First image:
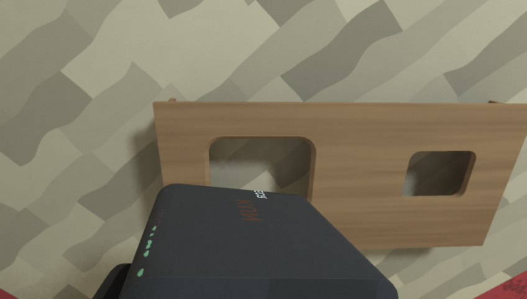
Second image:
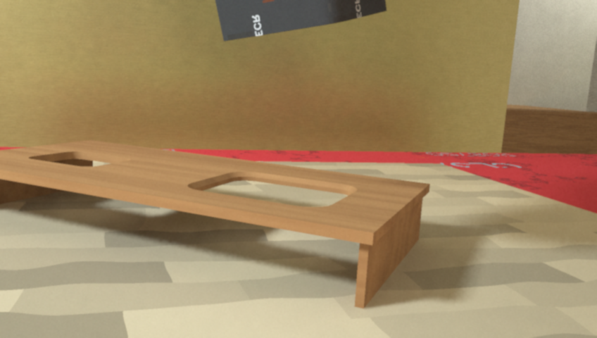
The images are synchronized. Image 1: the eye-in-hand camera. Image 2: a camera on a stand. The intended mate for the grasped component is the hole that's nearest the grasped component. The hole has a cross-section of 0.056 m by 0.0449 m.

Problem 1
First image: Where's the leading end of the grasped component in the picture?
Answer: [231, 245]
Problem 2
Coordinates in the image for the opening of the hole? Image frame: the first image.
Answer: [260, 178]
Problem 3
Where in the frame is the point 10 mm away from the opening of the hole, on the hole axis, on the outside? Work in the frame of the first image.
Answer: [261, 187]
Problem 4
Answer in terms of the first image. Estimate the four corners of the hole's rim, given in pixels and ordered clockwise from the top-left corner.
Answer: [206, 140], [313, 139], [307, 211], [211, 213]
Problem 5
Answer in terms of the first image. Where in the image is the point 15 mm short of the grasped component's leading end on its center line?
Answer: [237, 272]
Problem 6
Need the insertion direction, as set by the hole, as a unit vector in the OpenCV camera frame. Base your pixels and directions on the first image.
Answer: [-0.06, -0.39, 0.92]
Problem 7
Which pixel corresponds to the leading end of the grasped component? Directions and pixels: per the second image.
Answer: [305, 25]
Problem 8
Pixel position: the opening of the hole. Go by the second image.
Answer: [274, 186]
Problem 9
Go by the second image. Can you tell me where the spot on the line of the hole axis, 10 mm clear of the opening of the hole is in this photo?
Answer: [276, 162]
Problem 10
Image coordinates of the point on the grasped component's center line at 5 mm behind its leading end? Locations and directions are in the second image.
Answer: [302, 11]
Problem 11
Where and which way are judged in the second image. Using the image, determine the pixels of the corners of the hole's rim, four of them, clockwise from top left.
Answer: [184, 186], [241, 171], [357, 187], [319, 207]
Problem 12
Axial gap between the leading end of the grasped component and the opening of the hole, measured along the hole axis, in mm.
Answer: 62.6 mm
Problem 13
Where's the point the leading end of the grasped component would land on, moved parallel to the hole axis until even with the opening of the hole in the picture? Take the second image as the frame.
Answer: [295, 195]
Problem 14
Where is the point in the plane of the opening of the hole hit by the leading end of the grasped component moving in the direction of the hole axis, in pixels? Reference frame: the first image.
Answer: [236, 164]
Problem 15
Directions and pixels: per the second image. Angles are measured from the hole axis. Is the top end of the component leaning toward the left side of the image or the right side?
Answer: Left side
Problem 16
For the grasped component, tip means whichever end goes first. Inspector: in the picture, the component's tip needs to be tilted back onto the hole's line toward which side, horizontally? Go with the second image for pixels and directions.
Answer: Left
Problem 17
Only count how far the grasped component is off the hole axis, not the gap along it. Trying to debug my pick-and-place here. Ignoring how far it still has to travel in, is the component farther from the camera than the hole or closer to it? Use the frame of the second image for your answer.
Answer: Closer
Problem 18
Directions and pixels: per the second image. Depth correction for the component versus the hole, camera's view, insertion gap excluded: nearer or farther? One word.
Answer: farther
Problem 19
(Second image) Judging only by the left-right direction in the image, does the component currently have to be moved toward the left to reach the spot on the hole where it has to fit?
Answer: Yes
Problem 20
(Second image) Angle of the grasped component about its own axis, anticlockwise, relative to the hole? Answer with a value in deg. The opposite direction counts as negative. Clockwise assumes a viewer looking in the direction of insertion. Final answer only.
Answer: -11
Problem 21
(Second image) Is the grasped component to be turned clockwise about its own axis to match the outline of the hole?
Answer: No
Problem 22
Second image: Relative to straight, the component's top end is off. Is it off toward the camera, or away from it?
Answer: toward
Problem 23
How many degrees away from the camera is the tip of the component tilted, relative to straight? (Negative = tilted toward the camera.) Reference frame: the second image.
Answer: 7°
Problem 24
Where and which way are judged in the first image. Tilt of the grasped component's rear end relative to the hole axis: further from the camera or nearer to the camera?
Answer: Nearer
